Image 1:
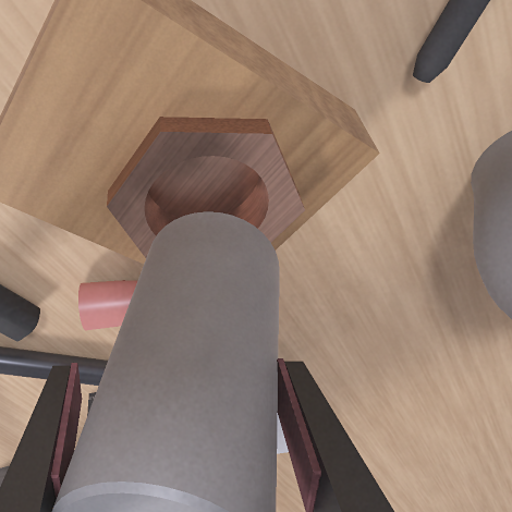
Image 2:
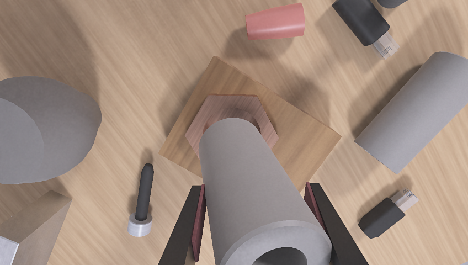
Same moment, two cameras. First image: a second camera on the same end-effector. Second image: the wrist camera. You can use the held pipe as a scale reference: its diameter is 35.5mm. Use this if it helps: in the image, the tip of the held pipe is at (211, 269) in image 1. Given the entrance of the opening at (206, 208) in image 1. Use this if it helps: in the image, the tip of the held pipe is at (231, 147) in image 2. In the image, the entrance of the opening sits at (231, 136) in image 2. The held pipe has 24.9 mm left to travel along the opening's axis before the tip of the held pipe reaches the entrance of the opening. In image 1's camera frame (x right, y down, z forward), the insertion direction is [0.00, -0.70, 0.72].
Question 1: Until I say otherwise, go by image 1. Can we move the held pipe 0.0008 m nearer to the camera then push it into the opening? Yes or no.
No. Tilt the held pipe's back end 10° to the right and 12° further from the camera, pivoting on its tip. Then make that move, and push it straight in.

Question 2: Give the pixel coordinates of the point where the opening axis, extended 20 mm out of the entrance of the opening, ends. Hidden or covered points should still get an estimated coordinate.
(212, 254)

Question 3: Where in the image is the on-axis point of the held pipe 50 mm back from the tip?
(183, 416)

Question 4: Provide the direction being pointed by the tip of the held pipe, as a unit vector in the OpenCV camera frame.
[0.21, -0.56, 0.80]

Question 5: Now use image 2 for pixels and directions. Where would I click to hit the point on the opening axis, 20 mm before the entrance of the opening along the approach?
(230, 146)

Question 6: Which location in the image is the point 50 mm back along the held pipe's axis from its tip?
(254, 208)

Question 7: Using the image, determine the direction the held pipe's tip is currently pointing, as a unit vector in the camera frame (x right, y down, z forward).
[-0.20, -0.40, 0.89]

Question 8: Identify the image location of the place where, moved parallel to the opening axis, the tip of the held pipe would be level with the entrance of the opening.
(232, 135)

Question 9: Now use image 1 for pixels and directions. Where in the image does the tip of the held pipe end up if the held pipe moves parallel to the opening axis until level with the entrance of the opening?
(204, 210)

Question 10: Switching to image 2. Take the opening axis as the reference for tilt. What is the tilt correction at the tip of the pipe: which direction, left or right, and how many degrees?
Right, 13°

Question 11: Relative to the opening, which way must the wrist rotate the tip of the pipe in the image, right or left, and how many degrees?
Right, 13 degrees

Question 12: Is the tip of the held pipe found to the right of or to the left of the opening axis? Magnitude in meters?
Right, 0.0004 m

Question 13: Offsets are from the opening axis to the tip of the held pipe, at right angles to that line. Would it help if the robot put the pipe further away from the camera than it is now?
Yes

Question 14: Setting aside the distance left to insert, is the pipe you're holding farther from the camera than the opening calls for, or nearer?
Nearer
